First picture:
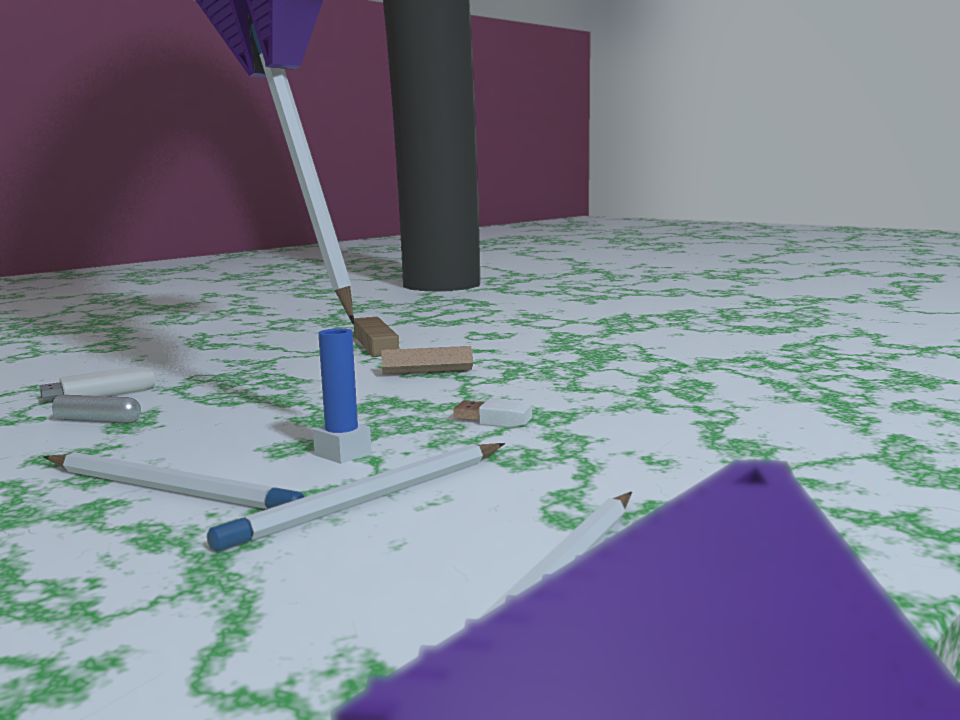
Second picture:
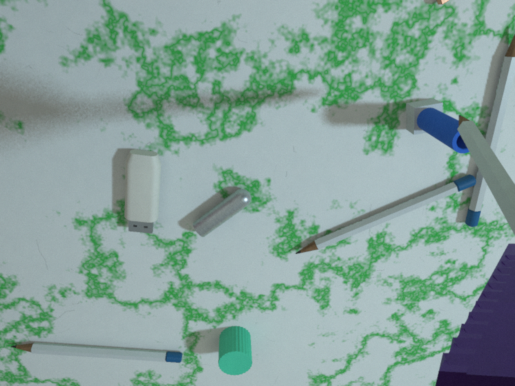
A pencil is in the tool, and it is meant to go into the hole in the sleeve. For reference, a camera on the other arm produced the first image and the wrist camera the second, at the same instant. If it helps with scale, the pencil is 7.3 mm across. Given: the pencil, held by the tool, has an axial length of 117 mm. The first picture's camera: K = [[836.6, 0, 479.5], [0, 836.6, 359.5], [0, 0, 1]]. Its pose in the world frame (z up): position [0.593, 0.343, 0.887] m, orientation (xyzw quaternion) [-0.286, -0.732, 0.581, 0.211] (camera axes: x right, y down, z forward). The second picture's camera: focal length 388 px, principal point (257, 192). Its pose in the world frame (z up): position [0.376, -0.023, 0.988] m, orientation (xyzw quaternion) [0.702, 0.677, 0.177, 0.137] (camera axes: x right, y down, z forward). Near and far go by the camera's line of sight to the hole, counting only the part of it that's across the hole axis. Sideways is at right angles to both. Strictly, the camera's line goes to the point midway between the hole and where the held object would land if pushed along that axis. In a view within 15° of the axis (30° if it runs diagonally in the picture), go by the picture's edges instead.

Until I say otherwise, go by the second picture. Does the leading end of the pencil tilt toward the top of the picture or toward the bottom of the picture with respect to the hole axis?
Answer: Up
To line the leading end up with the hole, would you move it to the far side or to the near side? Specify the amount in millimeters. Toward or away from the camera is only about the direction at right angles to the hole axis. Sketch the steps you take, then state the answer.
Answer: The second picture: leading end at (459, 115), hole at (465, 140)
The first picture: leading end at (353, 324), hole at (335, 331)
Let g be the gap along the axis, d the offset away from the second picture's camera, and s the offset downward in the second picture
s ≈ -7.9 mm
In the second picture it looks -8.3 mm out along the axis: 0.59 g + 0.81 d + 0.03 s = -8.3
In the first picture it looks 2.4 mm out along the axis: 0.98 g - 0.2 d - 0.02 s = 2.4
Solving: g = 0.2 mm, d = -10.1 mm
So: Far side, 10.1 mm
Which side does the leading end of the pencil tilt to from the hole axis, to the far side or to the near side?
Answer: Far side
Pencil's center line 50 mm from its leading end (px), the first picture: (314, 197)
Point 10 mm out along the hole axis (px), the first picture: (333, 304)
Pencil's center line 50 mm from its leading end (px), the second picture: (491, 169)
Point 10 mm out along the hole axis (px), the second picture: (478, 147)
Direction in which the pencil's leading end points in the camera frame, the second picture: [0.22, -0.52, 0.83]
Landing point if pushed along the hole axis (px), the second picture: (459, 115)
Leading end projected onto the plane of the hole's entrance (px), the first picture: (353, 325)
